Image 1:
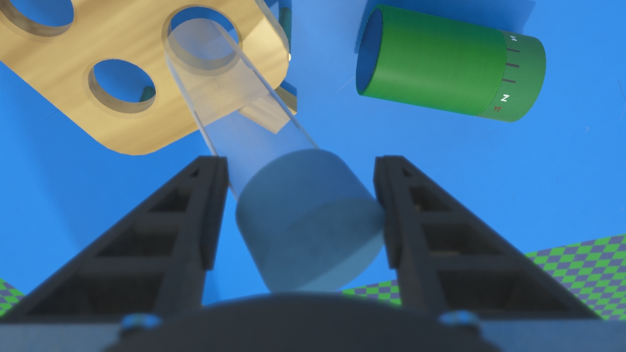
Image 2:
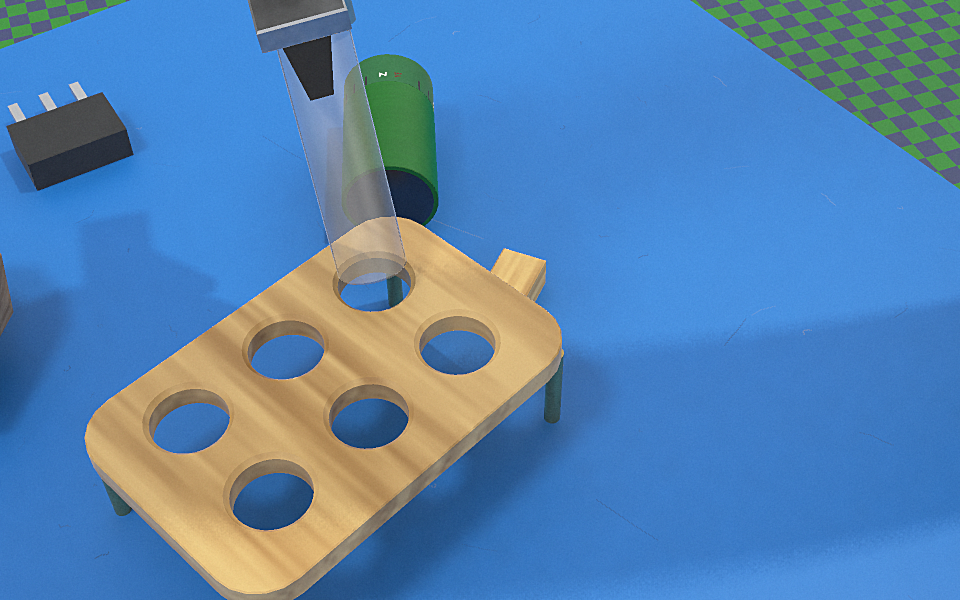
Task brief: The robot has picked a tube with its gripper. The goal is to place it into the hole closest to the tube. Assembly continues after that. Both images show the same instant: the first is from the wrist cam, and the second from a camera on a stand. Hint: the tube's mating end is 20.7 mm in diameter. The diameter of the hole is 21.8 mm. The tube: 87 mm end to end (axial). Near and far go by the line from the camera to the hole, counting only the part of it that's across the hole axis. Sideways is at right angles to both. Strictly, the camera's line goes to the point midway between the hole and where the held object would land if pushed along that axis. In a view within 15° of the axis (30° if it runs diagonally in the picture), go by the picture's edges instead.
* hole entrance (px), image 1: [202, 42]
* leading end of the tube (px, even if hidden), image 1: [198, 50]
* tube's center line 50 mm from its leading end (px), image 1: [256, 140]
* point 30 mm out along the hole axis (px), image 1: [186, 100]
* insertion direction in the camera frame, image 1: [-0.02, -0.71, 0.71]
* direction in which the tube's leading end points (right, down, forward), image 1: [-0.43, -0.59, 0.69]
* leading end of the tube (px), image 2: [373, 270]
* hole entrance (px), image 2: [374, 281]
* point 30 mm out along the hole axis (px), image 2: [366, 207]
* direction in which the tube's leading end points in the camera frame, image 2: [0.19, 0.88, 0.43]
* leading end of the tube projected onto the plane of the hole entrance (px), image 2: [374, 282]
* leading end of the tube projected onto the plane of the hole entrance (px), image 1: [201, 42]

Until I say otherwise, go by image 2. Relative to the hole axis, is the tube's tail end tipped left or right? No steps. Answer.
left

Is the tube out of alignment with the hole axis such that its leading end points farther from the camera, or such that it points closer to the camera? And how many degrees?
closer, 24°

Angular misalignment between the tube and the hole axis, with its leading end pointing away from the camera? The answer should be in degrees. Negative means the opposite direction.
-24

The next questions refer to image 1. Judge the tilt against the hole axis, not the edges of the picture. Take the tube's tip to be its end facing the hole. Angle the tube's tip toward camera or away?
toward

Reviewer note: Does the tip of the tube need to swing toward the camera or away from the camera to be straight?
The tip needs to swing 14° toward the camera.
